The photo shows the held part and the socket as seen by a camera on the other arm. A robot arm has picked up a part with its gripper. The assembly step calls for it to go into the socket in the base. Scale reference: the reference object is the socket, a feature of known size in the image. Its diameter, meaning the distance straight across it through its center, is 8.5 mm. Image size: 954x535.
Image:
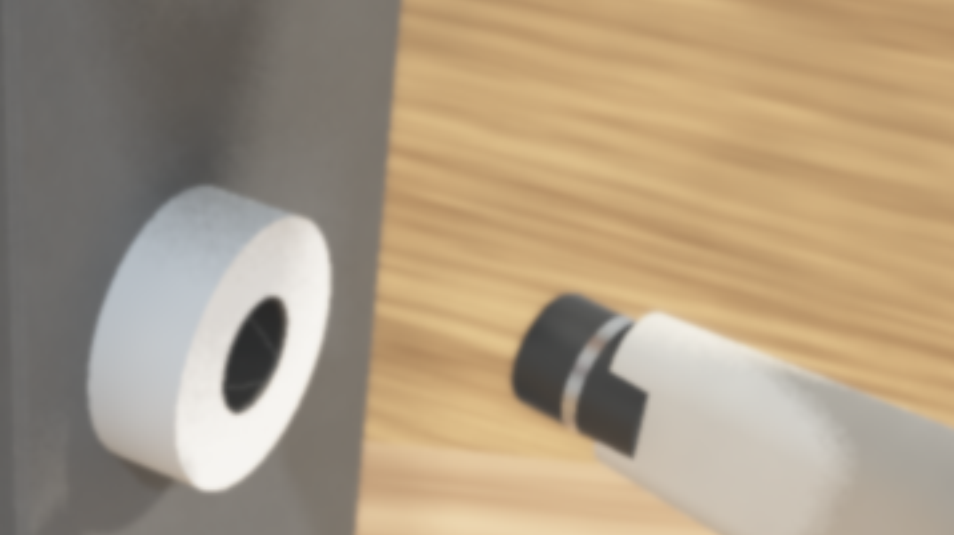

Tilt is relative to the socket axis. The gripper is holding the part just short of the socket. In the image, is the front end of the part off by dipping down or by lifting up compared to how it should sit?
up

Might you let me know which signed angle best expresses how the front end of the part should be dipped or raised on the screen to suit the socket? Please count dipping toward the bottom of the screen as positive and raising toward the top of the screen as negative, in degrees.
+7°

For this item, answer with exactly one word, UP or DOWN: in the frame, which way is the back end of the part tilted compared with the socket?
DOWN

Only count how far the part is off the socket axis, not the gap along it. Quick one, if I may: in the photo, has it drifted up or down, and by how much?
Up, 7.3 mm

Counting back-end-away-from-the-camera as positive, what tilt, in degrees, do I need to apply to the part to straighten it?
6 degrees

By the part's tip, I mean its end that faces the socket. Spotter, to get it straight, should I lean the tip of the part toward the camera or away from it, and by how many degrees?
Toward the camera, 6°

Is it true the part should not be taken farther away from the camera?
No

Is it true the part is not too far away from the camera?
Yes

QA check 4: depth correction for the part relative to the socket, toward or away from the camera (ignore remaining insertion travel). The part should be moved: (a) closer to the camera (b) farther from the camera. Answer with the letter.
b
